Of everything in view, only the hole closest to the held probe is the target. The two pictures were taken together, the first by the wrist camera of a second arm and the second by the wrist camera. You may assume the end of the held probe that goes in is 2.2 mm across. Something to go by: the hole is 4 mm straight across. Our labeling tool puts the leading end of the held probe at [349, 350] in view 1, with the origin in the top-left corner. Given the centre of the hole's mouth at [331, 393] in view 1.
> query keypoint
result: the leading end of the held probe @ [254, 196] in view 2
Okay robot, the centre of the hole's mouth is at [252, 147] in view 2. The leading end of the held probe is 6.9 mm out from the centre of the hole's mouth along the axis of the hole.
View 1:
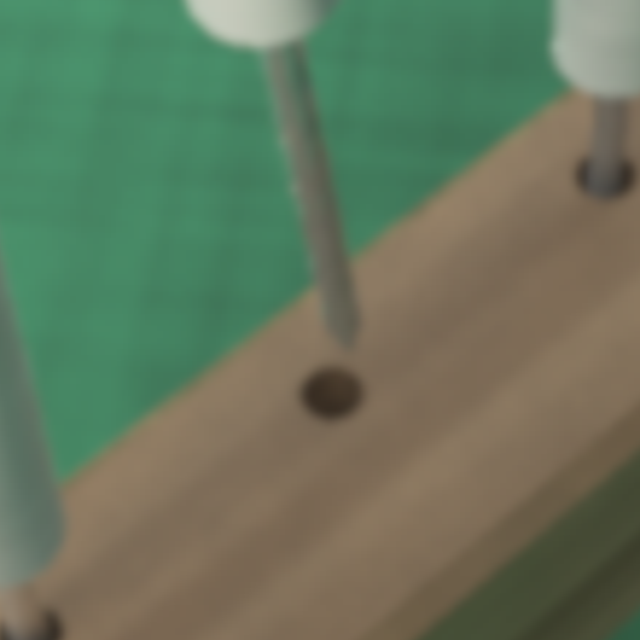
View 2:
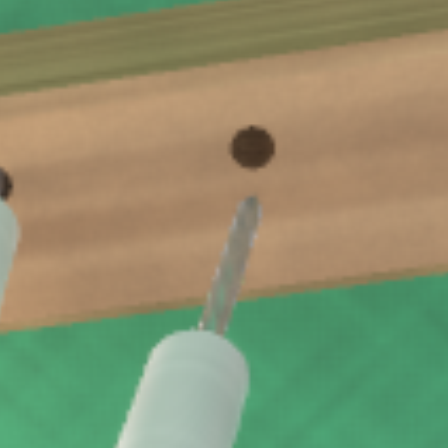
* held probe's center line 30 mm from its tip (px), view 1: [280, 40]
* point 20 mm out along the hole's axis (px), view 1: [317, 183]
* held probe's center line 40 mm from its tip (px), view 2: [187, 409]
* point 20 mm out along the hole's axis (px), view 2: [254, 225]
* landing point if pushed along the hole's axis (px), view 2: [253, 170]
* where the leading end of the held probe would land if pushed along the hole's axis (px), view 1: [353, 416]
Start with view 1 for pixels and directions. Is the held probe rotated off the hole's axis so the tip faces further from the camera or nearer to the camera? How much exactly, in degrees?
further, 6°
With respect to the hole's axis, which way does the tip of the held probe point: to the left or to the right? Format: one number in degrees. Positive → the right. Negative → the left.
5
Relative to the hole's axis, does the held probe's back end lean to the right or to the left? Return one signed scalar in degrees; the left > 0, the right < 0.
5
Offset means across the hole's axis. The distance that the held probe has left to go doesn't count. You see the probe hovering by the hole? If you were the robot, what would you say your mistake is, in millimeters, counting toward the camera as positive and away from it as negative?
+2 mm
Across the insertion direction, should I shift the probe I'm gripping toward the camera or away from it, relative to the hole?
I should shift it away from the camera.
